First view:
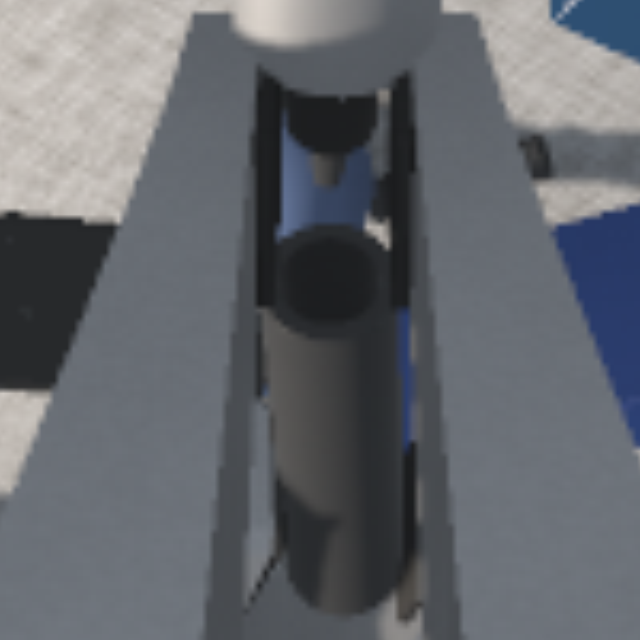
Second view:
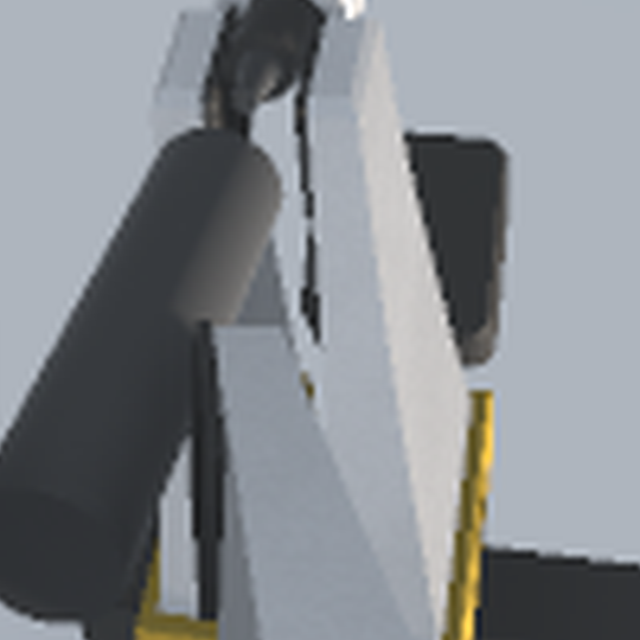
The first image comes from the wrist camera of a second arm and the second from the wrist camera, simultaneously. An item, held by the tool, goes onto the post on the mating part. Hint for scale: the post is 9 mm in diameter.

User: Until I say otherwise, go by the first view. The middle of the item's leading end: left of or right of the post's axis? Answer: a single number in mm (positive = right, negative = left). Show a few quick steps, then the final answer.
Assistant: Leading end at (329, 280), post at (328, 175)
Gap along the axis ≈ 13.0 mm
Pushed straight on, it lands at (333, 205)
Its miss has a component of 6.6 px right
Scale that way ≈ 11.35 px/mm
Offset = 6.6 / 11.35 = 0.6 mm
So: 0.6
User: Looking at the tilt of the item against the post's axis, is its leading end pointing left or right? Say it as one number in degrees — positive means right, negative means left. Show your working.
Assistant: Leading end at (329, 280)
50 mm back along its center line: (343, 543)
If it were straight, that would be at (317, 504)
The difference has a component of 27.2 px right
At about 8.95 px/mm, that's 27.2 / 8.95 = 3.0 mm
Its rear end leans asin(3.0 / 50) = 3° that way, so its leading end points left
So: -3
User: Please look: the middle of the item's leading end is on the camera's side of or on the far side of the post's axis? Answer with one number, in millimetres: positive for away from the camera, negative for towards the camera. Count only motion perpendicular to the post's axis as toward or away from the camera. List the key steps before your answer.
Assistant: Leading end at (329, 280), post at (328, 175)
Gap along the axis ≈ 13.0 mm
Pushed straight on, it lands at (333, 205)
Its miss has a component of 29.4 px towards the camera
Scale that way ≈ 9.84 px/mm
Offset = 29.4 / 9.84 = 3.0 mm
So: -3.0
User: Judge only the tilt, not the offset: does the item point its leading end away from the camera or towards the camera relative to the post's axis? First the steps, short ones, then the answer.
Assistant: Leading end at (329, 280)
50 mm back along its center line: (343, 543)
If it were straight, that would be at (317, 504)
The difference has a component of 38.1 px towards the camera
At about 8.91 px/mm, that's 38.1 / 8.91 = 4.3 mm
Its rear end leans asin(4.3 / 50) = 5° that way, so its leading end points away from the camera
So: away
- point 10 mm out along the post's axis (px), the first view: (325, 234)
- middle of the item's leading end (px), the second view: (217, 184)
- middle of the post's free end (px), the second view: (245, 102)
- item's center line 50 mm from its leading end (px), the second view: (54, 528)
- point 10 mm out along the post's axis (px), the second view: (227, 143)
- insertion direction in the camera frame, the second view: [0.26, -0.42, 0.87]
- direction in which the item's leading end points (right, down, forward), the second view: [0.31, -0.49, 0.82]
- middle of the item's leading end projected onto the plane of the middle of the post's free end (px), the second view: (242, 128)
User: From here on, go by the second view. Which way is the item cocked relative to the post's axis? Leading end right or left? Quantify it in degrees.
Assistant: right, 1 degree
